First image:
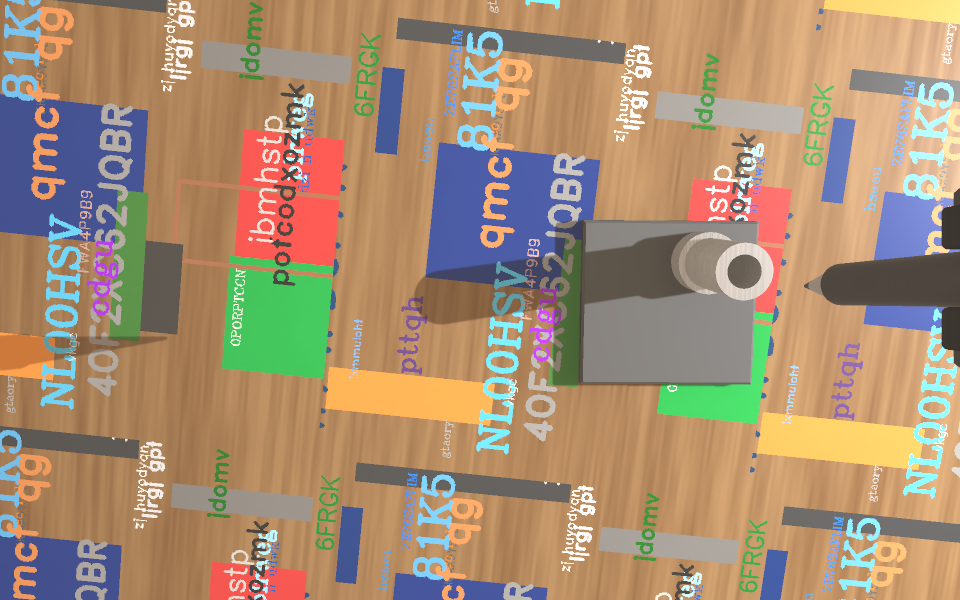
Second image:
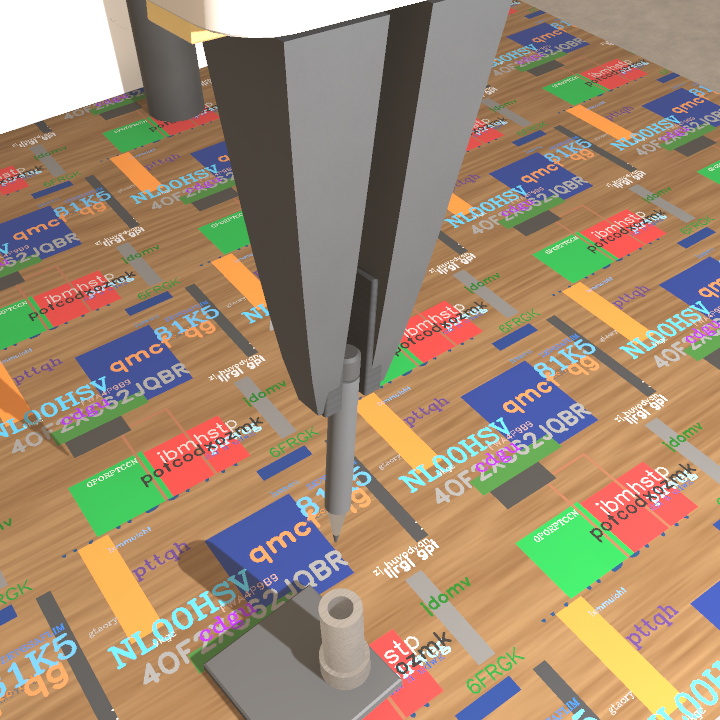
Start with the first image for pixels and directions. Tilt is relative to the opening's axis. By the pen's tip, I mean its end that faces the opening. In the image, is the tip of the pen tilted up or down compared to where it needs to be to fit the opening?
down
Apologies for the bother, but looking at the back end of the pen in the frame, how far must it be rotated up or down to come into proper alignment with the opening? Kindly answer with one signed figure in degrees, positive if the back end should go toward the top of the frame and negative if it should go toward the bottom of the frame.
-6°
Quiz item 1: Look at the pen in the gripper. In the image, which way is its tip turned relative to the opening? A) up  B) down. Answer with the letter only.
B
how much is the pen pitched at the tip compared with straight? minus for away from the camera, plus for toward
-2°
